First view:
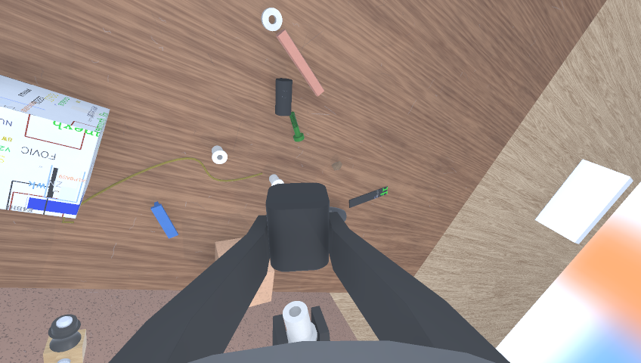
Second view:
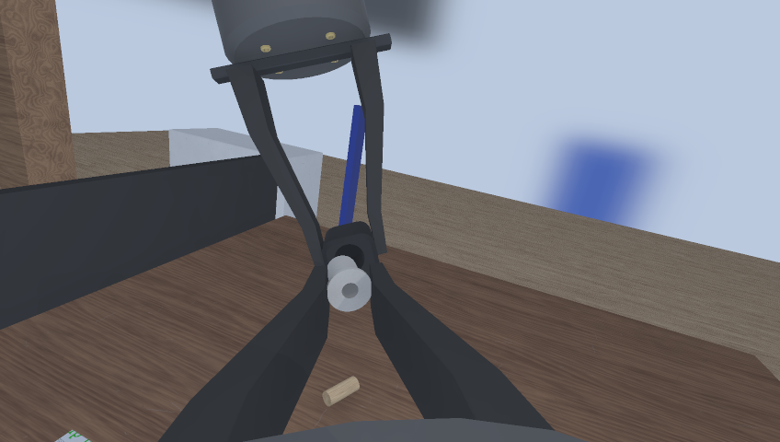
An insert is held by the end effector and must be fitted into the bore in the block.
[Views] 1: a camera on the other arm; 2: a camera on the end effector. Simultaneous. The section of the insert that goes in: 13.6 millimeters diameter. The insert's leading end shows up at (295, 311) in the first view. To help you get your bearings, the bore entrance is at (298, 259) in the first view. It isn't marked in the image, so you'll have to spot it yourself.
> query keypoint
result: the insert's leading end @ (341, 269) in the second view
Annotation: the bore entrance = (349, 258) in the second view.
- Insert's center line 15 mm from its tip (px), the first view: (299, 329)
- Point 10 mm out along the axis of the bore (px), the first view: (299, 274)
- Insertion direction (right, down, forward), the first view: [0.00, -0.93, -0.37]
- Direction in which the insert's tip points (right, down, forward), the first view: [-0.14, -0.87, -0.47]
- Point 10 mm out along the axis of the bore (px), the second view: (349, 264)
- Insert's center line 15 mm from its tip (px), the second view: (347, 283)
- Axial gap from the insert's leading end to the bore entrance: 29.9 mm
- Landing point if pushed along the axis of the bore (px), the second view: (341, 251)
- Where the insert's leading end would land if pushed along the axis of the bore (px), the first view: (292, 266)

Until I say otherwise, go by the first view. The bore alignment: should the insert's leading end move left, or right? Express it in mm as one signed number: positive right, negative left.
3.0

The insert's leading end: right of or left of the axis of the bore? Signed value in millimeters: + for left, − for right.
3.0

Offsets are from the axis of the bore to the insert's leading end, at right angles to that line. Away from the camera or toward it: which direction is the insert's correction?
Away from the camera.

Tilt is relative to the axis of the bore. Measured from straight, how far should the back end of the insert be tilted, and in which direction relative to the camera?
5.5°, toward the camera

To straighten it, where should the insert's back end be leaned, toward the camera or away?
It should be leaned toward the camera.

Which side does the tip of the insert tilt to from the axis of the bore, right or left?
Left

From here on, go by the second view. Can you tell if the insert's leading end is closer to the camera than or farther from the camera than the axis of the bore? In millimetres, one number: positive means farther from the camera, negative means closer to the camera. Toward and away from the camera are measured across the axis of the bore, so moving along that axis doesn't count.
-4.4

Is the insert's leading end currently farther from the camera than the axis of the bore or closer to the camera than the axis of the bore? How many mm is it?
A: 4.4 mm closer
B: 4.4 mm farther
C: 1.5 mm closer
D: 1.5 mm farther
A
